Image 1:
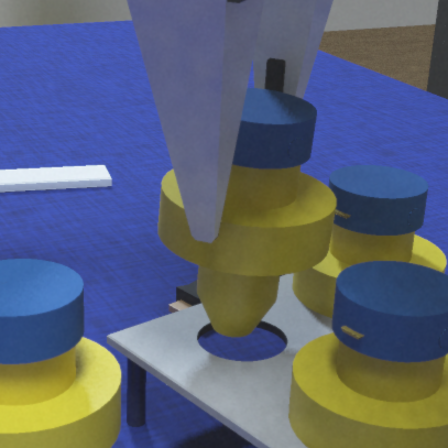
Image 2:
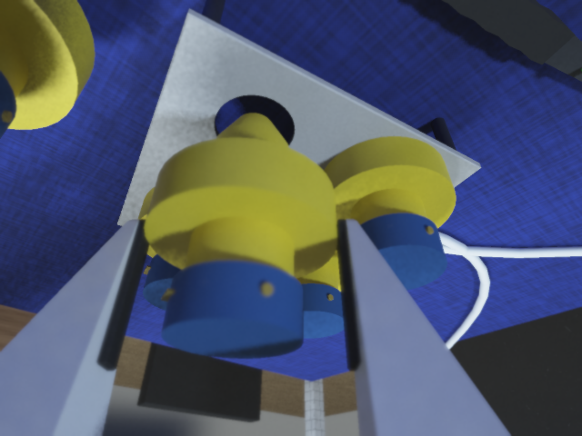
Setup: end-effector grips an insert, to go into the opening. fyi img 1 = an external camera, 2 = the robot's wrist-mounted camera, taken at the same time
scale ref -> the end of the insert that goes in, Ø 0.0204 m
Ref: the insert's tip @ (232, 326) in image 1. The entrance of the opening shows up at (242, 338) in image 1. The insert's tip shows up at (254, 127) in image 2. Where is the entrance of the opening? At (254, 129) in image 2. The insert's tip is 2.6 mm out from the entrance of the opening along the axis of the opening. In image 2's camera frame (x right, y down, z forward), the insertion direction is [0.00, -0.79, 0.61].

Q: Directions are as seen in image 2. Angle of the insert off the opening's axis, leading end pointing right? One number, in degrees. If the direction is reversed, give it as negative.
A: 0
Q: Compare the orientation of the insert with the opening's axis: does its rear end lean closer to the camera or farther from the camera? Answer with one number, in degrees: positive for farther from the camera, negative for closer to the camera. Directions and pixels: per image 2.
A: 4
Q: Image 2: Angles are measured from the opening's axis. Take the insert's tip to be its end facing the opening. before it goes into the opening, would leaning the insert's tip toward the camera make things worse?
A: yes
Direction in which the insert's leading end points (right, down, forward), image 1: [-0.10, 0.89, 0.45]
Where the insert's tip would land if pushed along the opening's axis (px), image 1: (232, 335)
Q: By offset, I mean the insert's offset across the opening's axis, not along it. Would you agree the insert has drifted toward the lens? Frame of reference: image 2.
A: Yes
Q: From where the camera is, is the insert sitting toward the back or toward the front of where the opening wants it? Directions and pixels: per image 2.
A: front
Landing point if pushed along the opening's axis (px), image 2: (255, 121)
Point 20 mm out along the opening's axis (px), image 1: (246, 267)
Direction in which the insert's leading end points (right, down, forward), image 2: [0.01, -0.83, 0.56]
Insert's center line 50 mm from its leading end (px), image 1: (254, 142)
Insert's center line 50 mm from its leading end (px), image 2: (237, 296)
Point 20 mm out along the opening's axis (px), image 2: (250, 180)
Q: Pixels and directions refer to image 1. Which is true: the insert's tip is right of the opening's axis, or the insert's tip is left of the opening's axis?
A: Left
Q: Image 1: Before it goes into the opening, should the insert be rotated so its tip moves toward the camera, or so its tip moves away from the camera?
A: It should be rotated so its tip moves toward the camera.
